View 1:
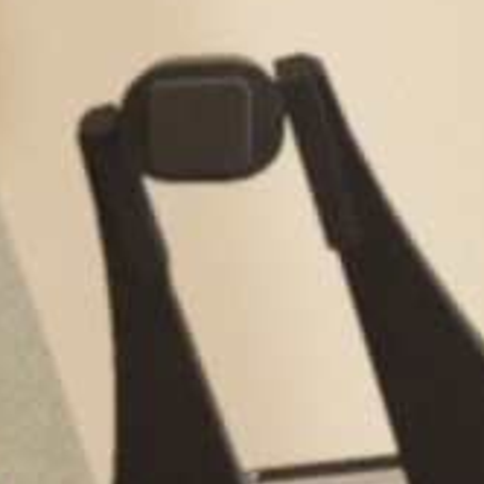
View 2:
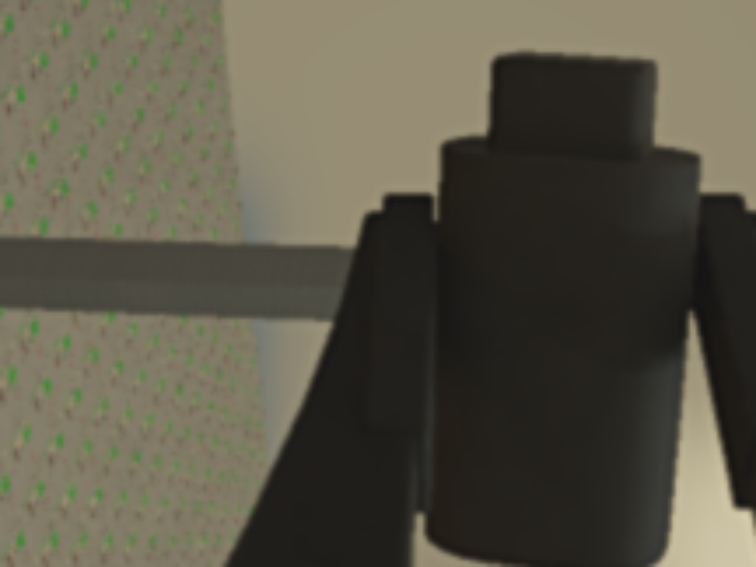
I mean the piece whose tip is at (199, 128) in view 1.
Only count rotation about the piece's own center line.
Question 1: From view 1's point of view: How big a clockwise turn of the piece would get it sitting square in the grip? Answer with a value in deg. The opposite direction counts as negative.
-14
